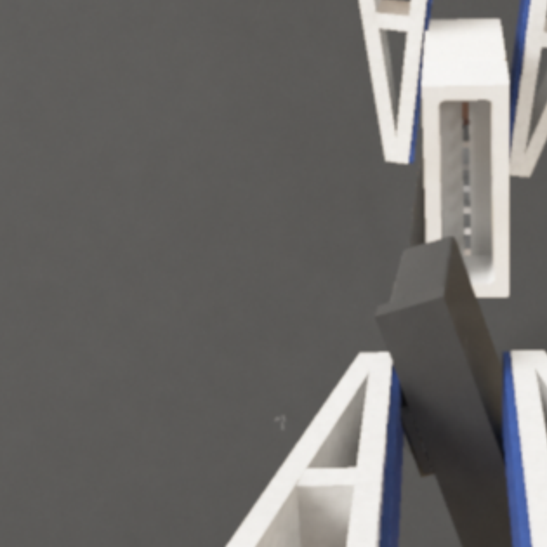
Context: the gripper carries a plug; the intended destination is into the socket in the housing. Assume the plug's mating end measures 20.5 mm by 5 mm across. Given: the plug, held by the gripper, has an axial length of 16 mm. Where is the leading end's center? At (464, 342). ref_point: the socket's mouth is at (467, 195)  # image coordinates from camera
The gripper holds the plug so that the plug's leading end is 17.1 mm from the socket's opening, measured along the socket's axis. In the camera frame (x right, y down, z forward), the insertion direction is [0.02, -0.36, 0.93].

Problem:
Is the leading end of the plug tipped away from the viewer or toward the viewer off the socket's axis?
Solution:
away
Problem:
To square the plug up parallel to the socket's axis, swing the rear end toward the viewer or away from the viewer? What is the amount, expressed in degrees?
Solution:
away, 8°
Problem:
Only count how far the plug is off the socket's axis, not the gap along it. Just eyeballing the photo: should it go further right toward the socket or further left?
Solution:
It should go further right.
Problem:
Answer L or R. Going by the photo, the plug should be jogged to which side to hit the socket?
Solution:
R
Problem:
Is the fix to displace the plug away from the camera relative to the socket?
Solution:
No
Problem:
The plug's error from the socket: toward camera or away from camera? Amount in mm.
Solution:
Away from camera, 6.7 mm.
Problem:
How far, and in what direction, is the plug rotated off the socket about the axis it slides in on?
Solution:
18 degrees counterclockwise
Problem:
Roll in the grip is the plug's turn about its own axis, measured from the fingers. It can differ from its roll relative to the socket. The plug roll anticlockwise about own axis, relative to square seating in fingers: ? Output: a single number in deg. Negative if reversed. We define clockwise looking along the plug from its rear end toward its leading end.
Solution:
18
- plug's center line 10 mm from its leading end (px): (459, 395)
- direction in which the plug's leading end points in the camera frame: [0.07, -0.23, 0.97]
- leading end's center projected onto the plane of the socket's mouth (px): (462, 252)
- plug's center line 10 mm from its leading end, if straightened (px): (466, 409)
